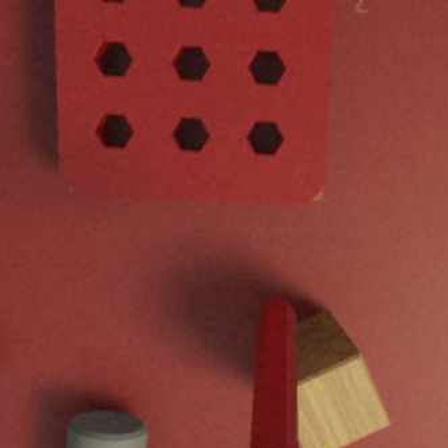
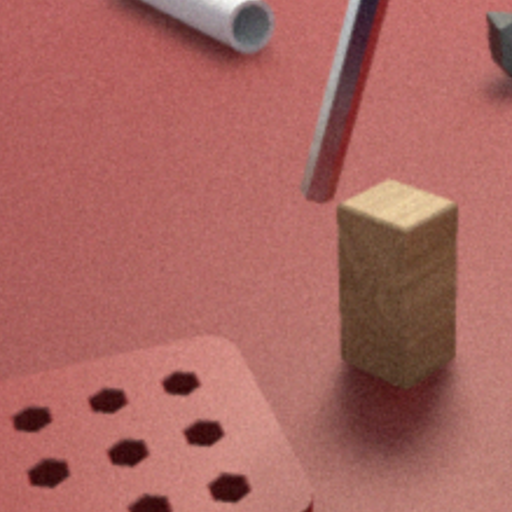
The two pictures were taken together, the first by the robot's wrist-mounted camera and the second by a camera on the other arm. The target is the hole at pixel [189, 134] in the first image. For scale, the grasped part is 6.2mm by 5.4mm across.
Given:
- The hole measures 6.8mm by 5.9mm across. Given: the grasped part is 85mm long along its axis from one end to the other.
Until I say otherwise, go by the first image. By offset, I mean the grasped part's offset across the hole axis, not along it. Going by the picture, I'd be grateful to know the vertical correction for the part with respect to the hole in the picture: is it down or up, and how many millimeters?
Up, 27 mm

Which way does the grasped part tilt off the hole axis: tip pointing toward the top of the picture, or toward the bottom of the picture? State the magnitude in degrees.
14 degrees up

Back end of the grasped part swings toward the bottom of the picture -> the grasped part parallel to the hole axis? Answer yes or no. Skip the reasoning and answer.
No

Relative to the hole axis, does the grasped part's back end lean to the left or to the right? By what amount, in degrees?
1 degree left

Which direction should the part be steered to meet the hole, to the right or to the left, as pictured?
It should be steered to the left.

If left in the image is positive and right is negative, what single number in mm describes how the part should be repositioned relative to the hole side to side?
+15 mm
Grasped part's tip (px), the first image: [277, 312]
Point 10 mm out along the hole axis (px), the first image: [184, 137]
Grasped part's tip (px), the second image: [316, 196]
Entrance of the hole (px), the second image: [203, 432]
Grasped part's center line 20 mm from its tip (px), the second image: [344, 93]
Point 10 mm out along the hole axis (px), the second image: [201, 386]
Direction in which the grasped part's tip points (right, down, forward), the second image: [-0.27, 0.87, 0.42]
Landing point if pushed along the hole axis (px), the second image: [314, 340]
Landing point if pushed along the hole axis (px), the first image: [276, 275]
